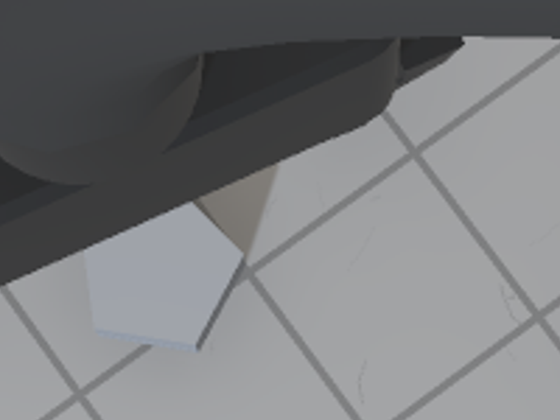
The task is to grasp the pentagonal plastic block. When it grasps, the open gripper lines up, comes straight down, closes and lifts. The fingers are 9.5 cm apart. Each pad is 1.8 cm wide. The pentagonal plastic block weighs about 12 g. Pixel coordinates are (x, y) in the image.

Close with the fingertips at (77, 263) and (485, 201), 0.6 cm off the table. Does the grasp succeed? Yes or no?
Yes
